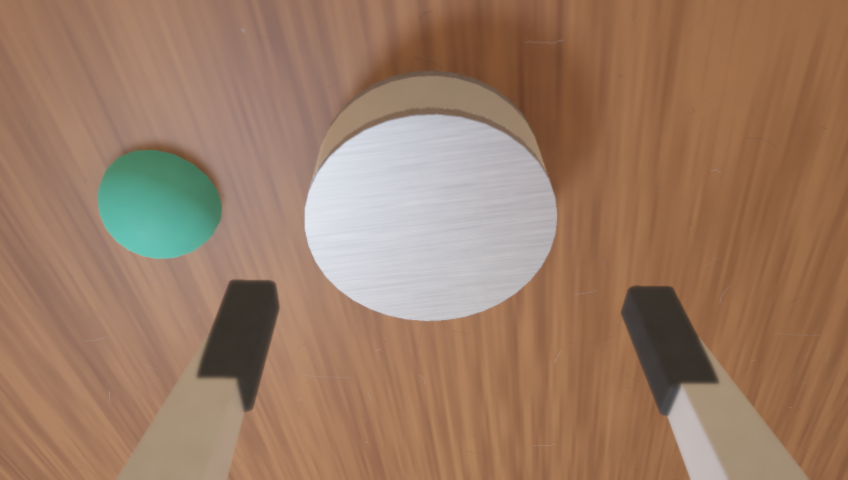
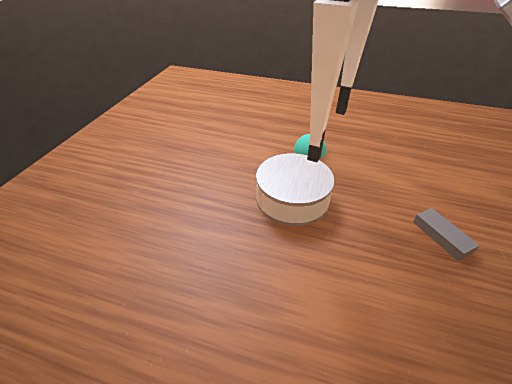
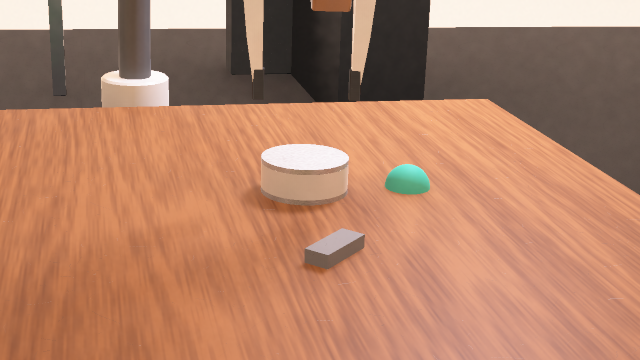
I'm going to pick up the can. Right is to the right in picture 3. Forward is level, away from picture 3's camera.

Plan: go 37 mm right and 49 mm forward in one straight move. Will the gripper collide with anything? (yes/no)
no
